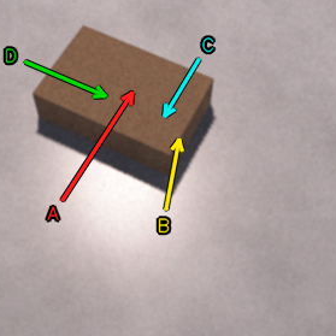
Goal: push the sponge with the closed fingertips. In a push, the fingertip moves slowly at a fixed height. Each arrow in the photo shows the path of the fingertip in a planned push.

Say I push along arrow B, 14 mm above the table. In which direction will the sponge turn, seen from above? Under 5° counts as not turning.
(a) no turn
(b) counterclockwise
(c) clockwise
b
